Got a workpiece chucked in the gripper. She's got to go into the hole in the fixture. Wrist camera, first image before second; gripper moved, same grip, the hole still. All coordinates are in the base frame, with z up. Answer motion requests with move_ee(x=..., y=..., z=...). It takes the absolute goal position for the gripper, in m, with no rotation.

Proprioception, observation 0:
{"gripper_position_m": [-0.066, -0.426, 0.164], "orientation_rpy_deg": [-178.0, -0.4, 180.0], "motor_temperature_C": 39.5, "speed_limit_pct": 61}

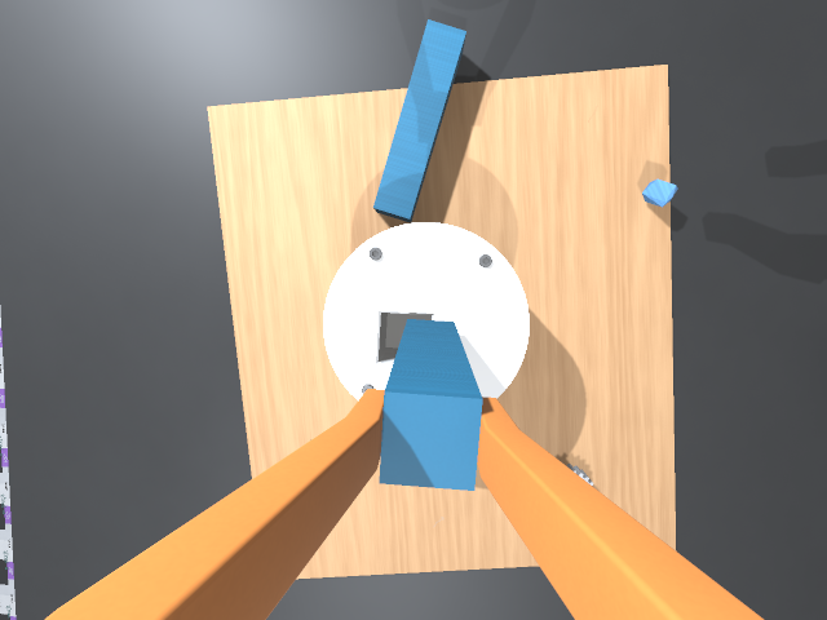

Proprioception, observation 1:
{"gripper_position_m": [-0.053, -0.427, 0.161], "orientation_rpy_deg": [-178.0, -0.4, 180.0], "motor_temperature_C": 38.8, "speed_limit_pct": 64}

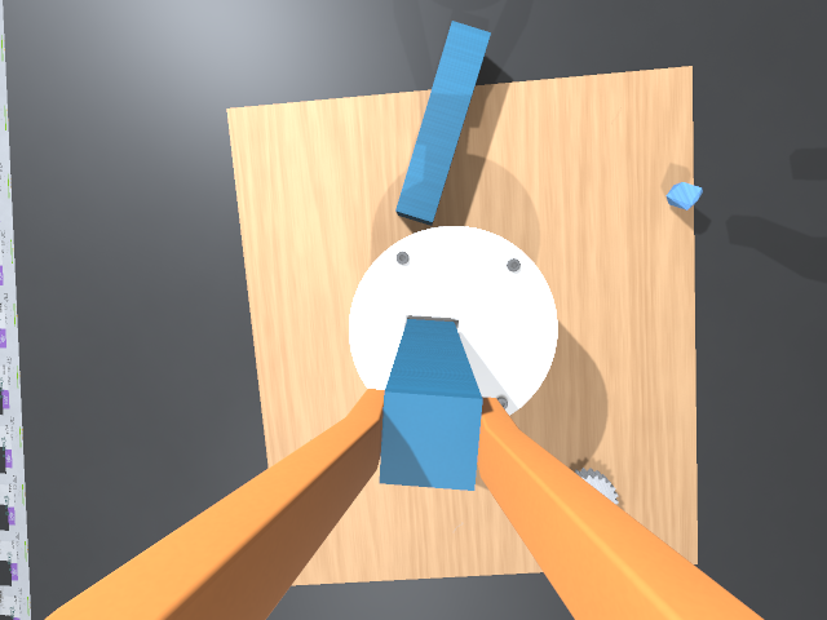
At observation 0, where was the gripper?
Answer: [-0.066, -0.426, 0.164]
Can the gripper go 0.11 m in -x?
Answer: move_ee(x=-0.163, y=-0.427, z=0.161)
